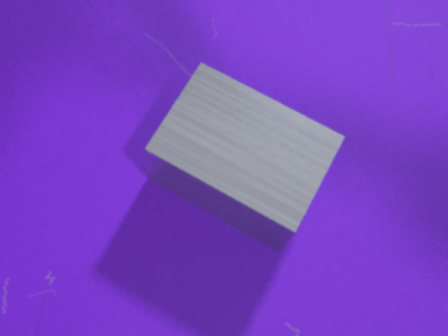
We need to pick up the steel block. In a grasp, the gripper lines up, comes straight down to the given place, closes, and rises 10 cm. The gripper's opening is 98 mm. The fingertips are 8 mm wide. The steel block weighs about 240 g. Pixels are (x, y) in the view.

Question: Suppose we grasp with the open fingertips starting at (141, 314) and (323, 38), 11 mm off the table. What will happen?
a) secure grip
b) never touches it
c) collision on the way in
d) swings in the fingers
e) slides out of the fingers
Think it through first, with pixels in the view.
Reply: Way in: clear.
The fingers overlap it by 13 mm from their tips.
Width at the pads: 29 mm
Once gripped, the pads press on it head-on.
Weight: about 240 g
Center of mass: (240, 158), 1 mm horizontally from the middle of where it's gripped
The pads can hold that.
Answer: a
